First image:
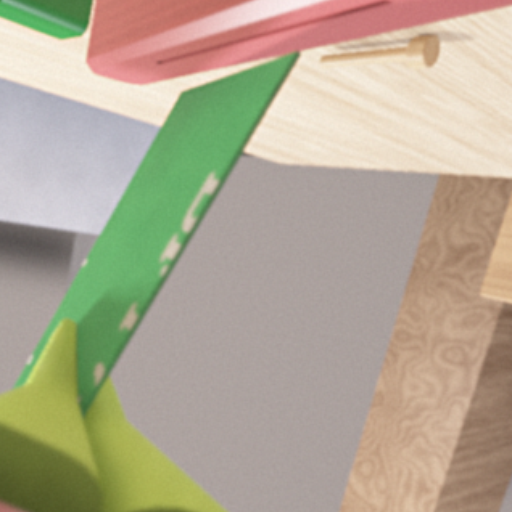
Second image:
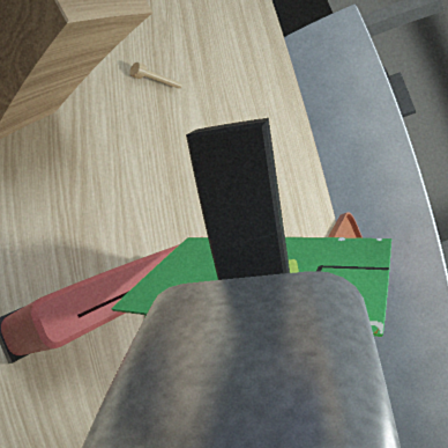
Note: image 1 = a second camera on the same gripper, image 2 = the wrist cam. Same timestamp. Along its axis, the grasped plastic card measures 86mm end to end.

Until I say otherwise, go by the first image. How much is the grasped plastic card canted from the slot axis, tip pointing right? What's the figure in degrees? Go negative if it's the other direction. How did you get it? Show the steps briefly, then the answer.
Tip at [227, 76]
50 mm back along its center line: [83, 325]
If it were straight, that would be at [167, 355]
The difference has a component of 87.5 px left
At about 5.31 px/mm, that's 87.5 / 5.31 = 16.5 mm
Its tail end leans asin(16.5 / 50) = 19° that way, so its tip points right
So: 19
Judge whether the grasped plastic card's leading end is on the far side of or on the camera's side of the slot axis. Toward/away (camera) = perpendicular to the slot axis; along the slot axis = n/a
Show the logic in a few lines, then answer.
The first image: tip at [227, 76], slot at [244, 39]
The second image: tip at [153, 269], slot at [135, 289]
Let g be the gap along the axis, d the offset away from the first image's camera, and s the offset to the right in the first image
s ≈ -1.4 mm
In the first image it looks 5.8 mm out along the axis: 0.96 g + 0.26 d = 5.8
In the second image it looks -5.2 mm across the axis (down is positive): -0.61 d - 0.79 s = -5.2
Solving: g = 3.2 mm, d = 10.3 mm
So: Far side
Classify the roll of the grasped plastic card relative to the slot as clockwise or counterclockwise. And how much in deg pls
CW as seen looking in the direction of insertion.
Counterclockwise, 14°
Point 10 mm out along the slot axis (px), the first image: [229, 107]
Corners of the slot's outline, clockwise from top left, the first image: [157, 61], [378, 0], [386, 4], [163, 63]
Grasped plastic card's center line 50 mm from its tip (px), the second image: [276, 273]
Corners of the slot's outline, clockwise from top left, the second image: [79, 313], [179, 268], [180, 271], [81, 317]
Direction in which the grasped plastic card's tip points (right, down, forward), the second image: [-0.96, -0.04, 0.28]
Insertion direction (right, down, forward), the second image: [-0.85, 0.22, 0.48]
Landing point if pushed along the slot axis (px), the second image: [148, 270]
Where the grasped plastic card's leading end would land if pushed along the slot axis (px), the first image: [231, 56]
